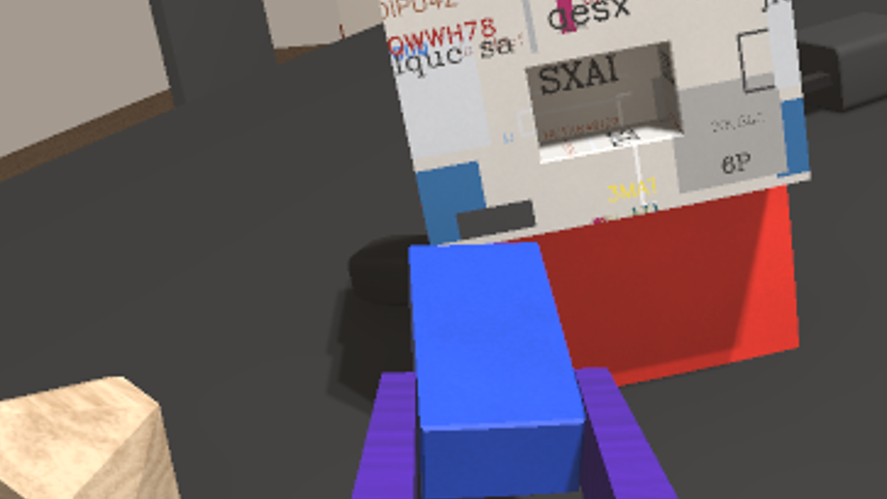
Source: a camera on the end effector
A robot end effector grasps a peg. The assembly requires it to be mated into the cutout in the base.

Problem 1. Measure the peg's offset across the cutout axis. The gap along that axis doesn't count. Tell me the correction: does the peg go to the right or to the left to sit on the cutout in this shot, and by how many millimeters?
To the right, 30 millimeters
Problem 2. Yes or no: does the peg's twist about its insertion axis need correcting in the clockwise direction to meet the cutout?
No
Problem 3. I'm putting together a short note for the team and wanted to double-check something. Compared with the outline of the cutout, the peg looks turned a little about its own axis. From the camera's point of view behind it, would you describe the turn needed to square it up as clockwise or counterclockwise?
Counterclockwise
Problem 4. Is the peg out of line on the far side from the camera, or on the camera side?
On the far side from the camera, 21 mm.
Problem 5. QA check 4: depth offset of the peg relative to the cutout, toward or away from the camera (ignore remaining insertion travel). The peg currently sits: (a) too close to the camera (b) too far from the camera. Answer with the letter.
b
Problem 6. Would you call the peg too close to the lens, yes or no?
No
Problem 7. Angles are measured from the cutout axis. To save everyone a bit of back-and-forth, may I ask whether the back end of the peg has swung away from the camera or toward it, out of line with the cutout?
Away
